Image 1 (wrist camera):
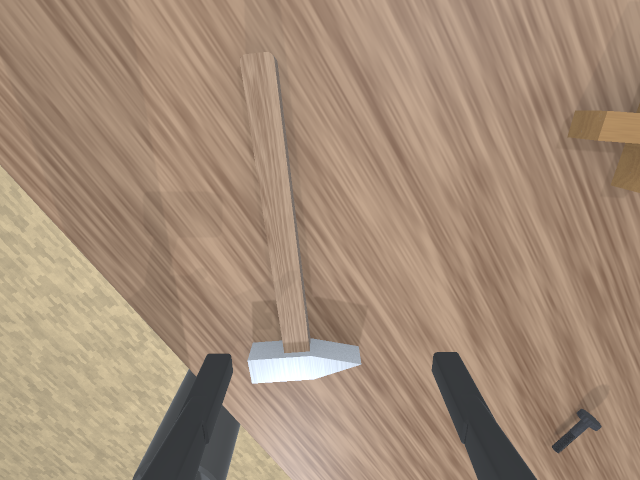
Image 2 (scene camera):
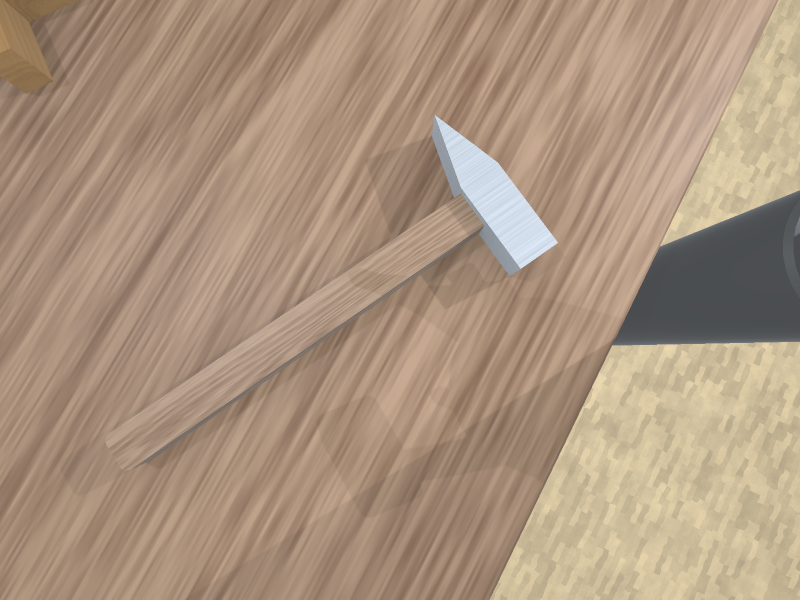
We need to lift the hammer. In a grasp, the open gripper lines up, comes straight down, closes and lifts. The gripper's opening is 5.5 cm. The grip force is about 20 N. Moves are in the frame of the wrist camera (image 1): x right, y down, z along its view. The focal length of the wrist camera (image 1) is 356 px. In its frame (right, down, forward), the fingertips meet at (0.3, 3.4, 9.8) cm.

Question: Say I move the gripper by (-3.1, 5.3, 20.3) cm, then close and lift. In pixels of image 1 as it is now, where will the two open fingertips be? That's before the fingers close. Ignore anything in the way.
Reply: (255, 342) and (320, 342)

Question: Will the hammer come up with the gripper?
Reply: Yes.
